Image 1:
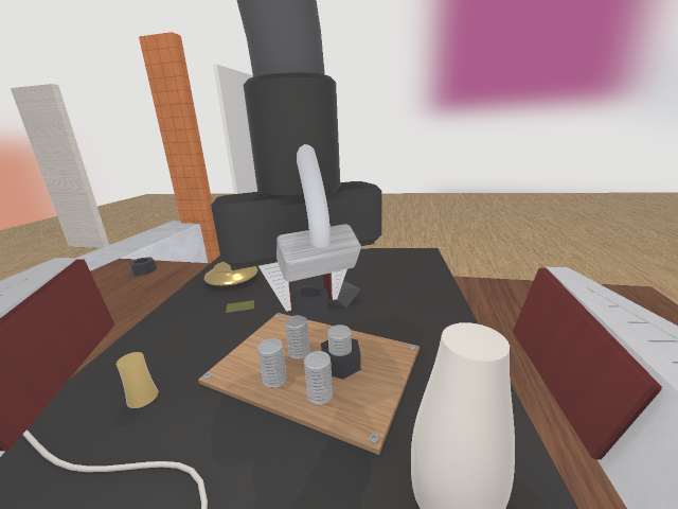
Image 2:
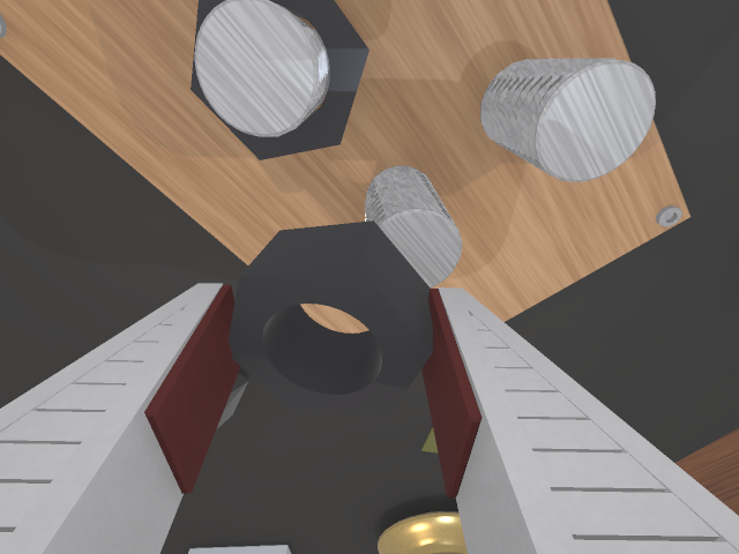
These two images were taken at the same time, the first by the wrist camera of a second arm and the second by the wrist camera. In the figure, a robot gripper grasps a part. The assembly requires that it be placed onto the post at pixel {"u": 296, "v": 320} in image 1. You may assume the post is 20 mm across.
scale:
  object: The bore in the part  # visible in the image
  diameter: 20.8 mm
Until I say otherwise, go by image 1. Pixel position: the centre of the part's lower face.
(308, 309)
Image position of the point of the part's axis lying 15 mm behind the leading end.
(310, 294)
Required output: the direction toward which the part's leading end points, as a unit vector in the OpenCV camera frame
[-0.11, 0.96, 0.27]
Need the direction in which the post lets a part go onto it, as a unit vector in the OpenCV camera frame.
[0.04, 0.93, 0.36]
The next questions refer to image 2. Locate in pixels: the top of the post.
(414, 254)
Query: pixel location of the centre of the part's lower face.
(343, 295)
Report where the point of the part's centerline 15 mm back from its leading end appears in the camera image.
(324, 345)
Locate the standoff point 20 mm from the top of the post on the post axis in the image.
(431, 314)
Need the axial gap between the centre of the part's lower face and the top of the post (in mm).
3.4 mm
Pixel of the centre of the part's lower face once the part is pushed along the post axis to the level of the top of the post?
(343, 286)
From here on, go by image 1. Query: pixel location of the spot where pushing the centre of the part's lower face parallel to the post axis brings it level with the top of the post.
(308, 312)
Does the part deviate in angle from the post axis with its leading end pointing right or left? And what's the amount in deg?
left, 10°
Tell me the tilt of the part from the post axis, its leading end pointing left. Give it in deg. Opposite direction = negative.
10
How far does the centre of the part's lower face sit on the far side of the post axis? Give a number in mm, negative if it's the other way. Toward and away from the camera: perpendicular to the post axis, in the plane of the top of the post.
11.4
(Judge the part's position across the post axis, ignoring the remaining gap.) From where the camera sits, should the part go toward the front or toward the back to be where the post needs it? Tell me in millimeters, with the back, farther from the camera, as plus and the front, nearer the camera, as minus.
-11.4 mm
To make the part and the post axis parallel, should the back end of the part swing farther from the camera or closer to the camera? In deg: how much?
closer, 4°
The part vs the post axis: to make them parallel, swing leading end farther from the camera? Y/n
yes
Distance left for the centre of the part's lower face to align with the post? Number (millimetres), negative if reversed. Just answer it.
12.2
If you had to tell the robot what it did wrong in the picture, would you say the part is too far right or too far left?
I'd say it's too far right.
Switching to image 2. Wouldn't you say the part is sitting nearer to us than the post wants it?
No
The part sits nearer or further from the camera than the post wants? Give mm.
Further, 6.4 mm.
